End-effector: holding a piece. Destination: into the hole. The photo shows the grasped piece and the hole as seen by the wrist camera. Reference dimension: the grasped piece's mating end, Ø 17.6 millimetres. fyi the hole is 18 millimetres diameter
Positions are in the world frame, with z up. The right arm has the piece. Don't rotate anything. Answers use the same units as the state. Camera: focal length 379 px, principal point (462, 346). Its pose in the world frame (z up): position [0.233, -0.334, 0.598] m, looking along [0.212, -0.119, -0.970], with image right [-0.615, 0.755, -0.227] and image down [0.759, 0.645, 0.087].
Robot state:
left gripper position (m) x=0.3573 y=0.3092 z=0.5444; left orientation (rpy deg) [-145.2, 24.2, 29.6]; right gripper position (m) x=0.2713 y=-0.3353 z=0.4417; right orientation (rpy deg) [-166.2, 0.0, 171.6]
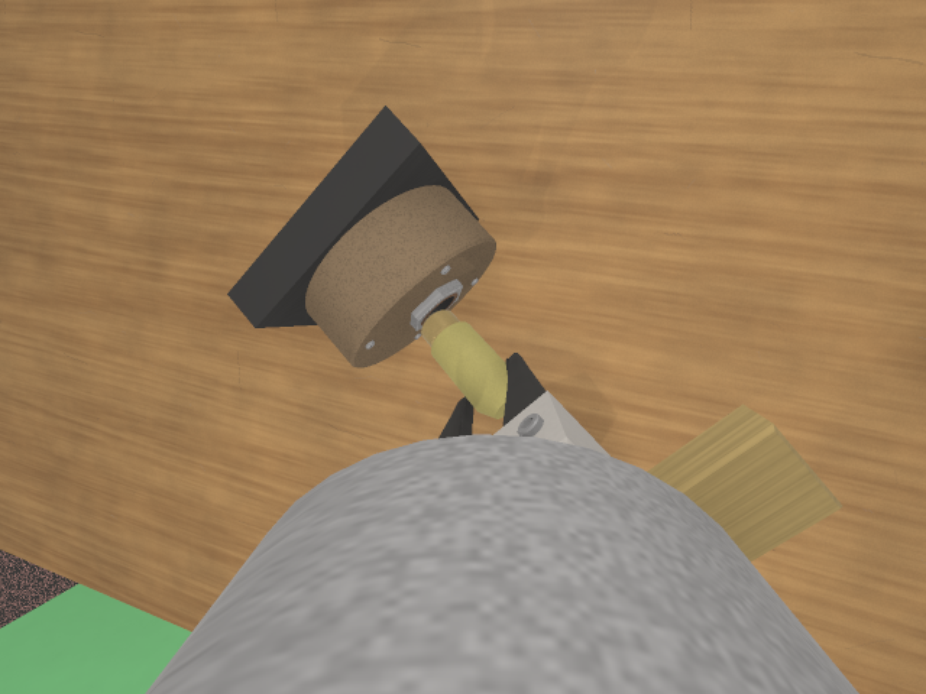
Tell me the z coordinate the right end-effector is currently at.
0.4417
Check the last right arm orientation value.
[-166.2, 0.0, 171.6]
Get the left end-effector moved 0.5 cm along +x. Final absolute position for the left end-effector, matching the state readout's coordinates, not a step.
x=0.3623 y=0.3092 z=0.5444
